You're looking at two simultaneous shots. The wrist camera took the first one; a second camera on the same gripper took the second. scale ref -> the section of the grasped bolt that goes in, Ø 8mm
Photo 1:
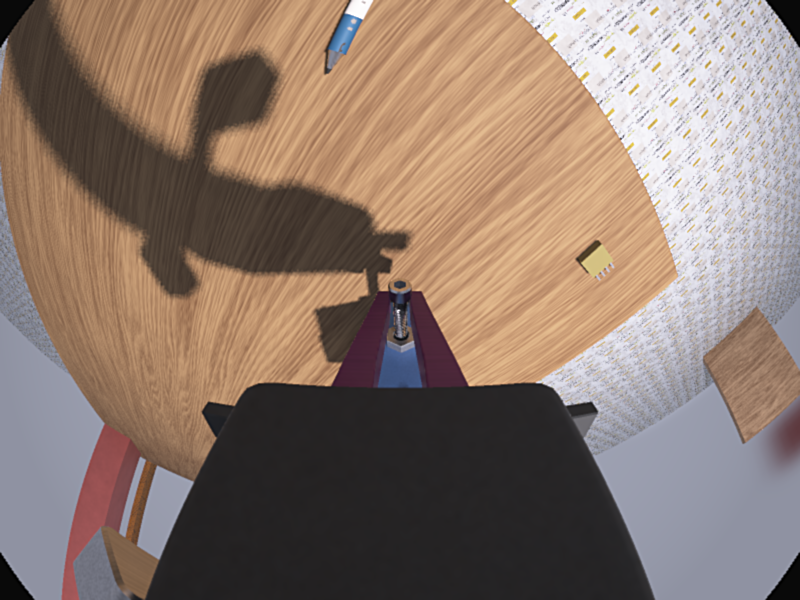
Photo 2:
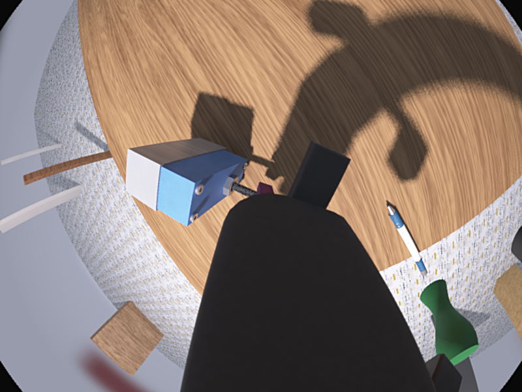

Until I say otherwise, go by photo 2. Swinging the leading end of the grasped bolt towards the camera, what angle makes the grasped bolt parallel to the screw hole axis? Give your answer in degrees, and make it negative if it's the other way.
+1

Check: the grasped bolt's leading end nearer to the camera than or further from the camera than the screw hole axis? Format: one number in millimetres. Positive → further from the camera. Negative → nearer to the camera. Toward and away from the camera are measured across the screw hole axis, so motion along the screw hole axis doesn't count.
+0.8
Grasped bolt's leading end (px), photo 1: [401, 333]
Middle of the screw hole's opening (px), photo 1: [401, 334]
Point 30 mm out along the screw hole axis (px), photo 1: [400, 297]
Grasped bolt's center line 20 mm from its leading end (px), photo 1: [400, 309]
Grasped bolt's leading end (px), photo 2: [234, 186]
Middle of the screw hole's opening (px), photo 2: [233, 186]
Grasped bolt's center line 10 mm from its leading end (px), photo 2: [244, 190]
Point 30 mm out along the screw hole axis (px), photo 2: [265, 200]
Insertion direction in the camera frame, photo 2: [-0.91, -0.40, 0.13]
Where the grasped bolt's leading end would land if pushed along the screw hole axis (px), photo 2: [234, 186]
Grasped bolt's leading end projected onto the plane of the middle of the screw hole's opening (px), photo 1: [401, 333]
